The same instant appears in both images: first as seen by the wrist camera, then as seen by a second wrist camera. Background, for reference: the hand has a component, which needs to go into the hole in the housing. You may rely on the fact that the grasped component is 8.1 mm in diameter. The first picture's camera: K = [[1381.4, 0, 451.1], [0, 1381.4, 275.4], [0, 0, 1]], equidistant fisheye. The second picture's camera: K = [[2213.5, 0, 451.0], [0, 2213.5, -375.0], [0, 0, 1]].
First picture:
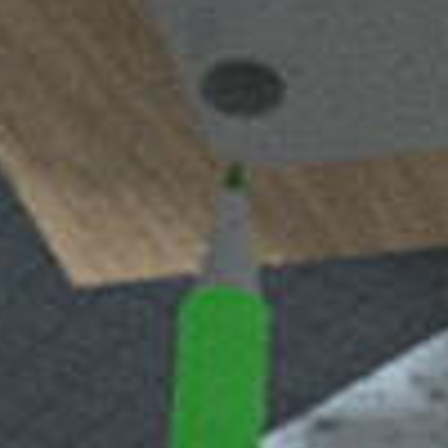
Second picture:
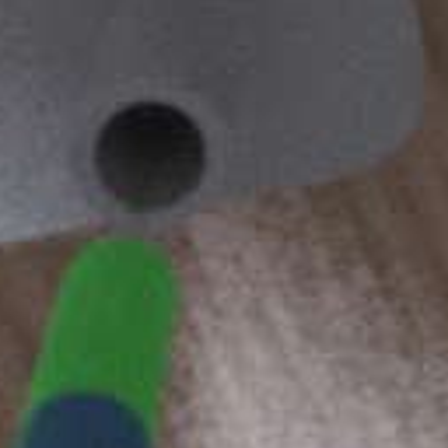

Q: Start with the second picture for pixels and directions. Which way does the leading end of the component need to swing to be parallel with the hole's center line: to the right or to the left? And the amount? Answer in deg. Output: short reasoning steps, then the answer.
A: Leading end at (139, 206)
30 mm back along its center line: (102, 368)
If it were straight, that would be at (100, 368)
The difference has a component of 2.4 px to the right
At about 15.78 px/mm, that's 2.4 / 15.78 = 0.2 mm
Its tail end leans asin(0.2 / 30) = 0° that way
Answer: 0°
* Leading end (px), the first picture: (236, 162)
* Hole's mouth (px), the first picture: (242, 89)
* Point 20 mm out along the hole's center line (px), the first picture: (231, 242)
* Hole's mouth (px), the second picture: (150, 155)
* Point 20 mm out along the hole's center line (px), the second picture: (128, 244)
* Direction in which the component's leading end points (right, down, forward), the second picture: [-0.06, -0.08, 0.99]
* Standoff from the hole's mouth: 10.4 mm
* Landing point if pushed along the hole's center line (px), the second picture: (150, 162)
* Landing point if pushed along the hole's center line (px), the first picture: (242, 85)

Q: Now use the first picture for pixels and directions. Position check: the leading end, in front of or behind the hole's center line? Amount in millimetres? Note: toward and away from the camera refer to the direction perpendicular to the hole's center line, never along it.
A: 0.6 mm in front
